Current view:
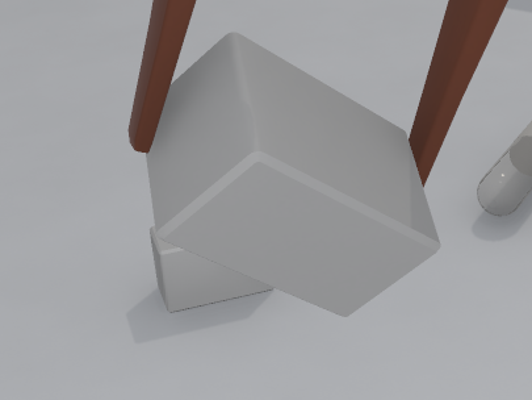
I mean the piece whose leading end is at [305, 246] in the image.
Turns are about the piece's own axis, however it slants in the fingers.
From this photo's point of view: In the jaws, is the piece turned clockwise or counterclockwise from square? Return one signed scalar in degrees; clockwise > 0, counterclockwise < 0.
+20
